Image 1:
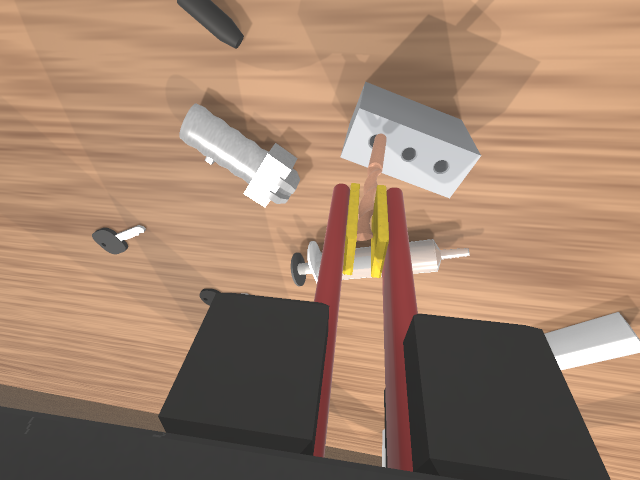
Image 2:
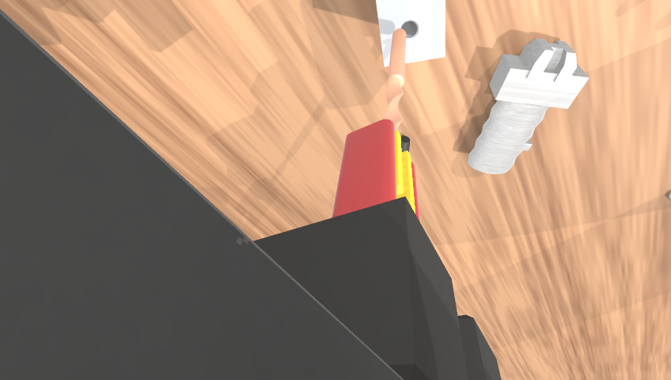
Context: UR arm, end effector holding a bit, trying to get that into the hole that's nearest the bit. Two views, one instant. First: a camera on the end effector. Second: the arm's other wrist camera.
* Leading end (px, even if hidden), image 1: (380, 139)
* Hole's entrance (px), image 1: (376, 141)
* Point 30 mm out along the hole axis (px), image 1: (373, 180)
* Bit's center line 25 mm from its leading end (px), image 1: (375, 166)
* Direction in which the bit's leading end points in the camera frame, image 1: [0.22, -0.59, 0.77]
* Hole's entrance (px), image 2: (409, 30)
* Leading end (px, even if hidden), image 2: (399, 34)
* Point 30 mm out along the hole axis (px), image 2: (411, 73)
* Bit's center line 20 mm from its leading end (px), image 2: (396, 67)
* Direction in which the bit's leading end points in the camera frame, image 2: [0.17, -0.76, 0.62]
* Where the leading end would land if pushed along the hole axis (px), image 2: (399, 30)
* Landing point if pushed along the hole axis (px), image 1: (380, 135)
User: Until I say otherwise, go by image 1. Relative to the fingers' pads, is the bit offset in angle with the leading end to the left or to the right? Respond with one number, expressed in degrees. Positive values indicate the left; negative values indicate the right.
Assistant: -5
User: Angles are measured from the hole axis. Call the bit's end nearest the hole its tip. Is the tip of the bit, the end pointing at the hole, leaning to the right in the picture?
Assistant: Yes
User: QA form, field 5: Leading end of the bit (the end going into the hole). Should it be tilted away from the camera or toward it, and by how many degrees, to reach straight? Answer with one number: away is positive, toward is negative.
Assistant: -3°
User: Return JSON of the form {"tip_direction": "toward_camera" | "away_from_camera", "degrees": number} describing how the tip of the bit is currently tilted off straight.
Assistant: {"tip_direction": "away_from_camera", "degrees": 3}
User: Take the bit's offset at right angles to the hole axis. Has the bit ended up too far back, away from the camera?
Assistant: No
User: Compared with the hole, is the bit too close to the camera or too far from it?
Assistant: Too close
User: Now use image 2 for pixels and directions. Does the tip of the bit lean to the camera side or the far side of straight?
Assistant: It leans to the camera side, by 4°.
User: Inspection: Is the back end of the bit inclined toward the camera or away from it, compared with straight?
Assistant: The back end is inclined 4° away from the camera.
